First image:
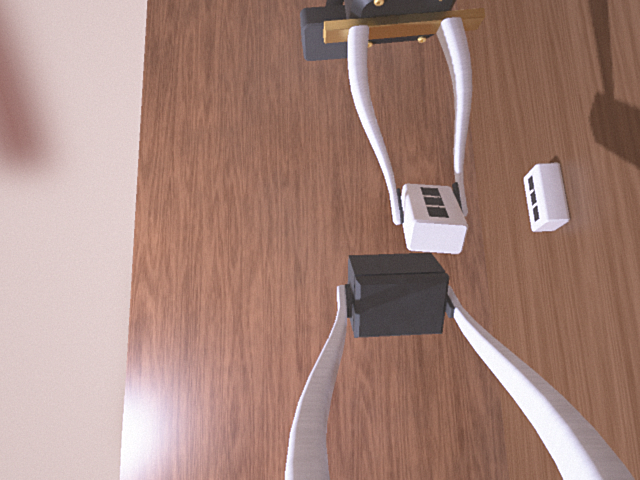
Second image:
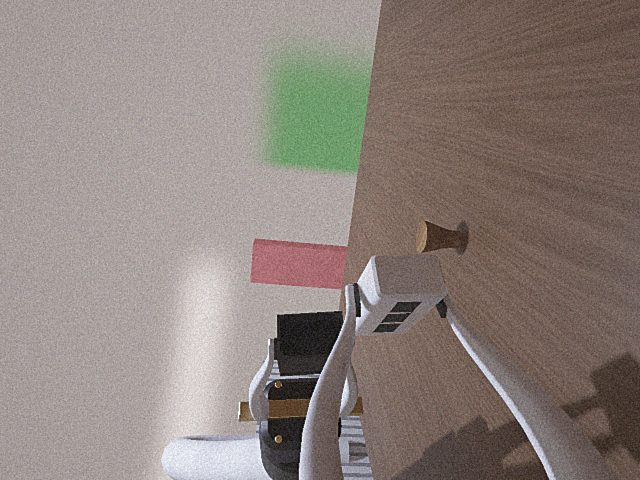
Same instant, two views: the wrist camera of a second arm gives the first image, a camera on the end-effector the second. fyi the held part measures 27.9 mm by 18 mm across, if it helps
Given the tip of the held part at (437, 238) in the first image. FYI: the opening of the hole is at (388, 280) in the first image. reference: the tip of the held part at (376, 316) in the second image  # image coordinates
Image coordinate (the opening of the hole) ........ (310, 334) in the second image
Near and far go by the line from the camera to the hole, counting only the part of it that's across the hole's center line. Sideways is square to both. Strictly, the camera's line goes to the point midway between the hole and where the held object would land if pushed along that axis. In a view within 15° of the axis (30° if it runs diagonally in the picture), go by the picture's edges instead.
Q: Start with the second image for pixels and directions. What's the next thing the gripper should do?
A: Tilt the held part's tail end 10° to the left and 7° away from the viewer, pivoting on its leading end. Turn it 2° clockwise, as seen from its tail end. Move the held part 31 mm to the left and 2 mm away from the viewer. Then push it straight in.

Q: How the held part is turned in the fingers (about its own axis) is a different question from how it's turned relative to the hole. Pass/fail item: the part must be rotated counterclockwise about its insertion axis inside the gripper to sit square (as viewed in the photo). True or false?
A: False
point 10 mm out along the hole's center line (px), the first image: (383, 270)
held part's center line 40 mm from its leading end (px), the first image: (426, 202)
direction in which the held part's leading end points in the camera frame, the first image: [-0.07, 0.52, -0.85]
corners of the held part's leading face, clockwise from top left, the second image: (347, 302), (399, 300), (405, 332), (352, 334)
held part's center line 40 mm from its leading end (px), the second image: (404, 280)
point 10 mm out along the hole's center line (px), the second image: (310, 325)
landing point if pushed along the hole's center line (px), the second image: (370, 343)
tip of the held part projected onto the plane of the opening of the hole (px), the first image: (459, 262)

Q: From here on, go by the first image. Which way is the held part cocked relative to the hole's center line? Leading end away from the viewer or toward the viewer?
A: away

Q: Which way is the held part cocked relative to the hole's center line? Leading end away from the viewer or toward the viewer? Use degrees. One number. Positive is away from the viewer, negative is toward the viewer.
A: 3

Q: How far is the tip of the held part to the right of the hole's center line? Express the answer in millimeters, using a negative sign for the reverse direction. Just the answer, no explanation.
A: 30

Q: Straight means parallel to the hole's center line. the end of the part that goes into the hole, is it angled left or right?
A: left
